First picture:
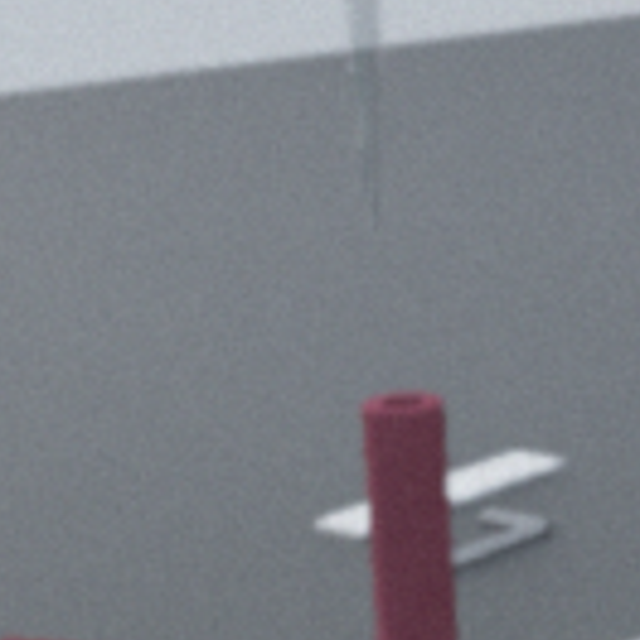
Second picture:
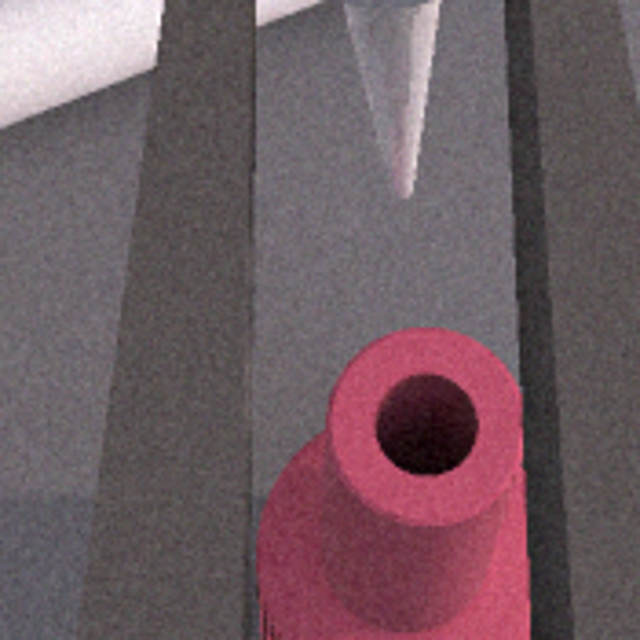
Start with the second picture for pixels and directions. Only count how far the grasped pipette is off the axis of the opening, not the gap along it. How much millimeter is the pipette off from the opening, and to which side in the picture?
2.5 mm to the left

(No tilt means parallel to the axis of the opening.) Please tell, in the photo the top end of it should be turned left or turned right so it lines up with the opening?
right

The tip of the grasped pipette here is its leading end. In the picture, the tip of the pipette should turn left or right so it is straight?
left

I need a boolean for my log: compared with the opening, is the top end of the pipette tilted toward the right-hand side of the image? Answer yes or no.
no

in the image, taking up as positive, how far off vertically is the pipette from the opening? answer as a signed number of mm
+7.8 mm
